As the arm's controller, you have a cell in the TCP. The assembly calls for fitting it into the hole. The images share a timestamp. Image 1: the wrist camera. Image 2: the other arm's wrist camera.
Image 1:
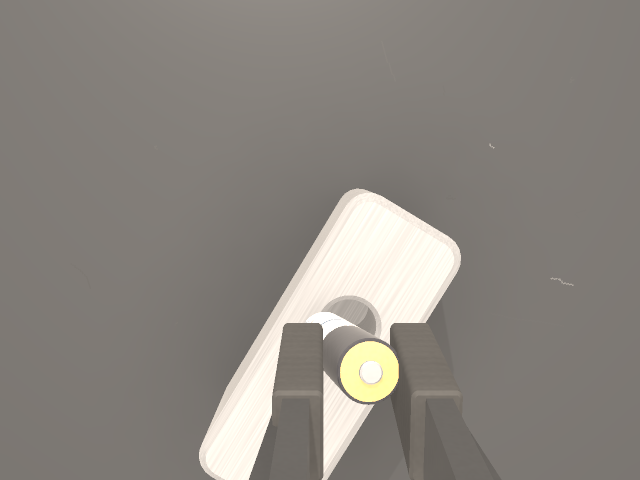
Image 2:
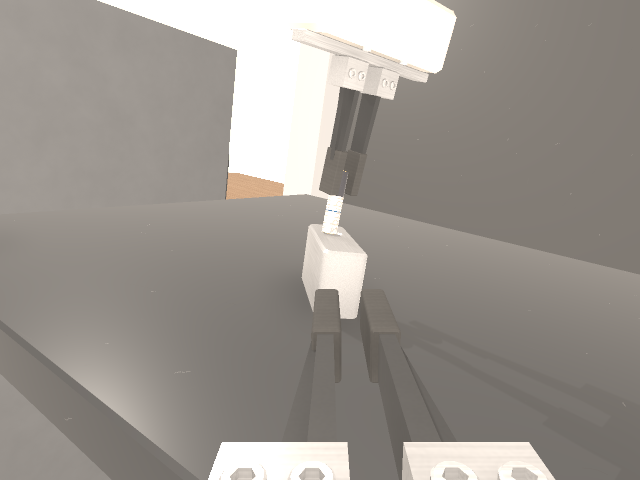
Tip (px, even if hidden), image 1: (324, 335)
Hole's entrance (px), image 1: (349, 327)
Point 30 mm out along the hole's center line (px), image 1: (356, 364)
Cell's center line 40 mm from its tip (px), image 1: (364, 367)
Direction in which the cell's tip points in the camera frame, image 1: [-0.16, 0.01, 0.99]
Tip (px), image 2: (328, 233)
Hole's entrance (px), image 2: (333, 233)
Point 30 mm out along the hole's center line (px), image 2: (339, 192)
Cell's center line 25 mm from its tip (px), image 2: (335, 197)
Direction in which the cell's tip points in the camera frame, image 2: [-0.19, 0.98, 0.06]
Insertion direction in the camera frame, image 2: [-0.14, 0.96, 0.24]
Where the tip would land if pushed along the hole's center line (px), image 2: (328, 234)
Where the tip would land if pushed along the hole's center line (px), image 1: (324, 334)

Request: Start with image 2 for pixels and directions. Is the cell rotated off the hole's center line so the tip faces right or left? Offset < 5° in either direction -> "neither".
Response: neither

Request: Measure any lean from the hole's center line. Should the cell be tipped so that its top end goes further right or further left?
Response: left

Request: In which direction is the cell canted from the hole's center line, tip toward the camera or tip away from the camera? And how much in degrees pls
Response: Toward, 11°

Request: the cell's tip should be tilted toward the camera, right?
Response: no

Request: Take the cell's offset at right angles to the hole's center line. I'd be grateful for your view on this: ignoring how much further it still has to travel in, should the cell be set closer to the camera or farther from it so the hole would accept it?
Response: farther

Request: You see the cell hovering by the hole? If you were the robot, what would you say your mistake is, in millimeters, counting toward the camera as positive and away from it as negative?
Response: +5.0 mm

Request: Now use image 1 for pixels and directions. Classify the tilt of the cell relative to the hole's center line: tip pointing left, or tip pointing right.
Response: Left

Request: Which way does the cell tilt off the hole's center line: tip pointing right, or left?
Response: Left
